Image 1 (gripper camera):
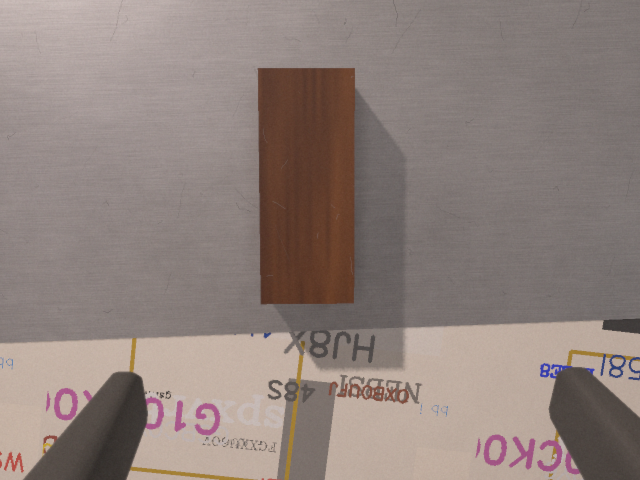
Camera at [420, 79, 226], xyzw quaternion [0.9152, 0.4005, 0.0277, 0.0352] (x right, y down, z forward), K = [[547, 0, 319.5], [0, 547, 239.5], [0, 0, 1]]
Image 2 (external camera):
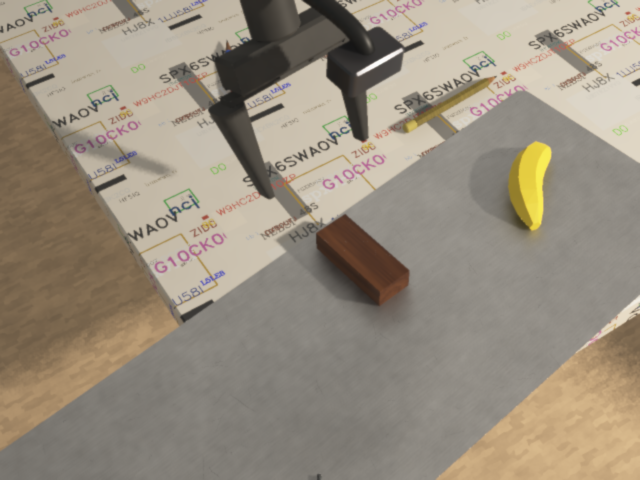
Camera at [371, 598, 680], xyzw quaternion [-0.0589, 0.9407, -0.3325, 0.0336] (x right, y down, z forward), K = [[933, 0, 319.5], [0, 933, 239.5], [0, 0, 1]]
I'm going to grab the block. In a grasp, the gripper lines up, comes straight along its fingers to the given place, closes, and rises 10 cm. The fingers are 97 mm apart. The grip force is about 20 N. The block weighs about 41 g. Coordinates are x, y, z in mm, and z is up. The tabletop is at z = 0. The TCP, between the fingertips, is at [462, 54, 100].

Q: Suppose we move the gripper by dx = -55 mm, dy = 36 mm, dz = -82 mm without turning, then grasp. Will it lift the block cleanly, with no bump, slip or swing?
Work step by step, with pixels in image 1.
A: Open fingertips: [175, 147] and [432, 147]
Their height above the table: 18 mm
Way in: clear.
The fingers overlap it by 7 mm from their tips.
Width at the pads: 34 mm
Once gripped, the pads press on it head-on.
Weight: about 41 g
Center of mass: [306, 188]
The pads can hold that.
Answer: Yes

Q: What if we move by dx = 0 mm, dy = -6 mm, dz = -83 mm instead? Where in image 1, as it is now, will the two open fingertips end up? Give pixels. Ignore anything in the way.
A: [197, 327] and [446, 325]

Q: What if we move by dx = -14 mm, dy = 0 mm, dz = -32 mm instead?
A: [143, 322] and [474, 319]

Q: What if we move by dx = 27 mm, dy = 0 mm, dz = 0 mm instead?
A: [224, 476] and [624, 471]

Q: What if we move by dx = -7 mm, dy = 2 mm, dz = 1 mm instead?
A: [130, 369] and [541, 365]

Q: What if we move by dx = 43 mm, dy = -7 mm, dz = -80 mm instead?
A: [271, 411] and [519, 408]

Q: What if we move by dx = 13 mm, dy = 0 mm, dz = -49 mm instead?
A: [217, 369] and [512, 366]

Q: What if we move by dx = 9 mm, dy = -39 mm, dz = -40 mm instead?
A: [114, 453] and [423, 449]
